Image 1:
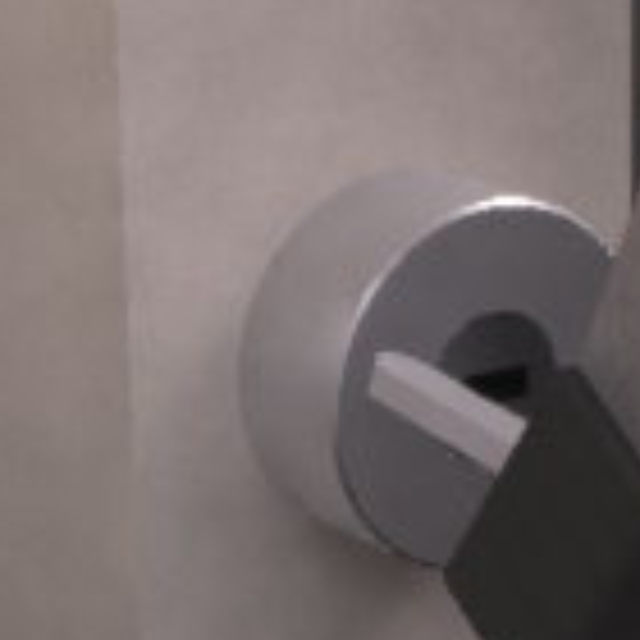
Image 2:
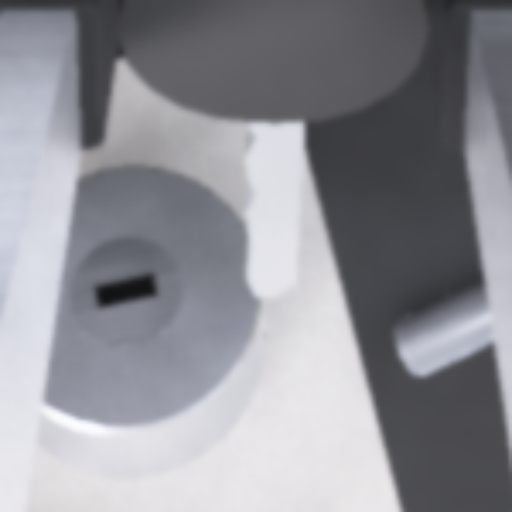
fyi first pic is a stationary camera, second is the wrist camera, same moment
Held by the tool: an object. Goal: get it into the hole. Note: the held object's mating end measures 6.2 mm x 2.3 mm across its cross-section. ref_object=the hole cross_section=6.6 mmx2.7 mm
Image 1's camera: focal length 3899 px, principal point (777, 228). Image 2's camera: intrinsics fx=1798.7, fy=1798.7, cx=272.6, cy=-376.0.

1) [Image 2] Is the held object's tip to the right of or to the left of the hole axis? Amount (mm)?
15 mm right

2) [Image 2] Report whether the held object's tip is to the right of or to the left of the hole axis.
right

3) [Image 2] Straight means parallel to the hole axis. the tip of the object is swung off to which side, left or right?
left

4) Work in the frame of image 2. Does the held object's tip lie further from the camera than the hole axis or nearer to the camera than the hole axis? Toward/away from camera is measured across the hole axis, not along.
nearer

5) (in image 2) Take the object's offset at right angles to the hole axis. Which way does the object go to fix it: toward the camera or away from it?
Away from the camera, 4 mm.

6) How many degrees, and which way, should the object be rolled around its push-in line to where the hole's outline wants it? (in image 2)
13° counterclockwise.

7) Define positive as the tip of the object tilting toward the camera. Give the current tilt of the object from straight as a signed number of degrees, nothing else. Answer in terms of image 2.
5

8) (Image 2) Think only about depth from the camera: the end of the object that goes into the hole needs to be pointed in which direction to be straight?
Away from the camera
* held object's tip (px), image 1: (385, 367)
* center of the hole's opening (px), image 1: (493, 387)
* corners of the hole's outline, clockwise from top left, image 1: (458, 378), (527, 362), (527, 395), (458, 411)
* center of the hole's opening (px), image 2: (126, 291)
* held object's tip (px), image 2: (265, 287)
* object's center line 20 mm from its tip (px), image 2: (268, 178)
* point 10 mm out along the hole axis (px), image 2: (119, 249)
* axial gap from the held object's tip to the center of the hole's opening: 6 mm
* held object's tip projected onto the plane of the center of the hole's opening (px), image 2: (266, 312)
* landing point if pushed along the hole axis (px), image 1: (338, 349)

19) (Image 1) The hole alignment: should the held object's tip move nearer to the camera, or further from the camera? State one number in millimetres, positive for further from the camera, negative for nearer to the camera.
15

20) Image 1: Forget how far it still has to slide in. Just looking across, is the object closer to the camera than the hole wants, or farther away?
closer
